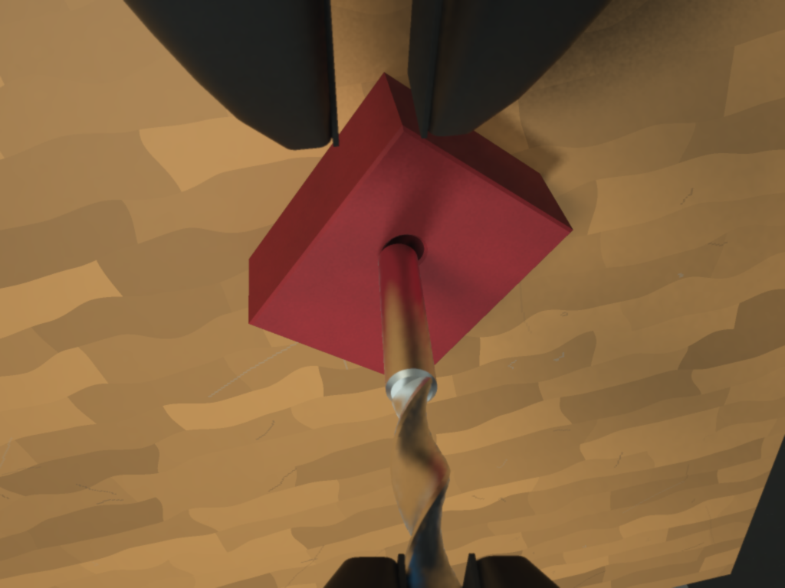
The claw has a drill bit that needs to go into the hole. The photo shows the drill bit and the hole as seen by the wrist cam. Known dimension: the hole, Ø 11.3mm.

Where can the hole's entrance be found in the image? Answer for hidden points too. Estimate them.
(404, 253)
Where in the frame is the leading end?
(397, 259)
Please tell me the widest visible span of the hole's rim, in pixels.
41 px
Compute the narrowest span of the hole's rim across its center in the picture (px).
32 px
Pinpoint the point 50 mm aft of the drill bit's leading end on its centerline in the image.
(410, 382)
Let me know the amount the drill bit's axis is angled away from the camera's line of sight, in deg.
31.2°
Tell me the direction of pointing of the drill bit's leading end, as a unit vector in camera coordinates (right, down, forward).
[-0.05, -0.56, 0.83]
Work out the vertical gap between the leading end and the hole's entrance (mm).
2 mm
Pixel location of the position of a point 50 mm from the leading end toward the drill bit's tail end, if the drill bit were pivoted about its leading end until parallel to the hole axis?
(434, 403)
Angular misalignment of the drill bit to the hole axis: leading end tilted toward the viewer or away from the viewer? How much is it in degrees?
Away, 9.4°
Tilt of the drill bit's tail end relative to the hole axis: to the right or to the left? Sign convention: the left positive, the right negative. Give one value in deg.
+4.2
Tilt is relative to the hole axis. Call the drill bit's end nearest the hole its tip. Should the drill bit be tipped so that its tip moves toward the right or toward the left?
Its tip should move toward the left.
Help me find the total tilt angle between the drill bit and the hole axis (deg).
10.3°
